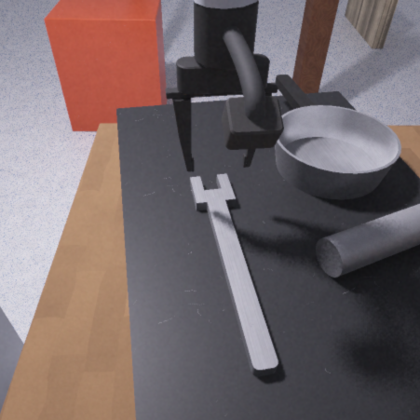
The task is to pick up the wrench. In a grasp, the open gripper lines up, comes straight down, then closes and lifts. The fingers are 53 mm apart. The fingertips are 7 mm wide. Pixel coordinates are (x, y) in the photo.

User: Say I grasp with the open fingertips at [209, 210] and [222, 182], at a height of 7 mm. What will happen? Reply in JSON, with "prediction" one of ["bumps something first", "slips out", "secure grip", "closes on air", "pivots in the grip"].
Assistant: {"prediction": "bumps something first"}
